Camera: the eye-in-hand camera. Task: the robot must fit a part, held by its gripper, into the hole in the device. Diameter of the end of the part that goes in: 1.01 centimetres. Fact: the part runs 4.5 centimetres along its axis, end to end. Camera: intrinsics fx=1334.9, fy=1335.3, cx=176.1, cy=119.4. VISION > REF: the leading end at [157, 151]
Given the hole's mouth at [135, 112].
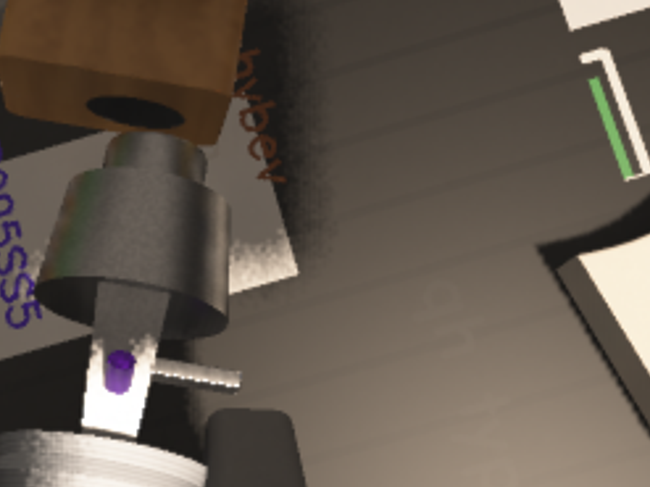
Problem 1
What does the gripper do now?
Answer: Swing the part's rear end 8° farther from the camera, pivoting on its leading end. Shift the part 2.9 mm left and 10.5 mm farther from the camera. Then slide it straight in.
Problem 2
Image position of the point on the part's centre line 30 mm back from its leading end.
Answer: [104, 455]
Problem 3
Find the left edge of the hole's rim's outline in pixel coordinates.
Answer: [87, 104]
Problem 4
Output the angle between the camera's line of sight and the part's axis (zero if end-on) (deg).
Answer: 67°
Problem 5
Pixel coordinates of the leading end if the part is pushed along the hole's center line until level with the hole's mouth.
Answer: [168, 88]
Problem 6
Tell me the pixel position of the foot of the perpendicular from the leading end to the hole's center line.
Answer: [125, 172]
